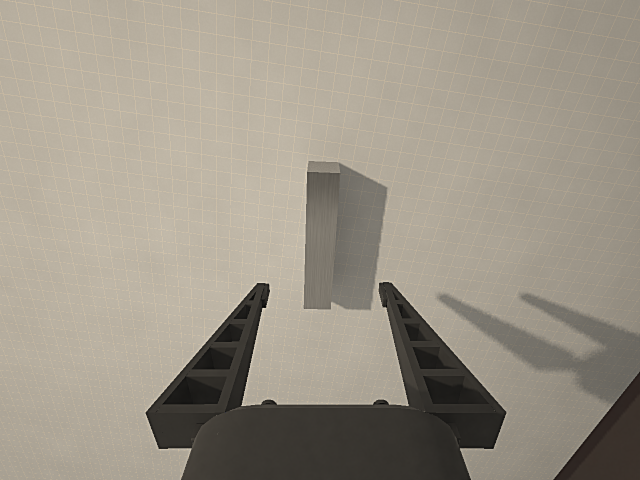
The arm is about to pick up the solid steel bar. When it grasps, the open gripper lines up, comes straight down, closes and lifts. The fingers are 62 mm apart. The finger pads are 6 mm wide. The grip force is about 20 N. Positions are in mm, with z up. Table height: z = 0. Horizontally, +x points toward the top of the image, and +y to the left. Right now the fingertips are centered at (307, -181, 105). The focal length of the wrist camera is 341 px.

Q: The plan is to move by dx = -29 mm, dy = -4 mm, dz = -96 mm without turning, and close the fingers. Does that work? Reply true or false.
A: true
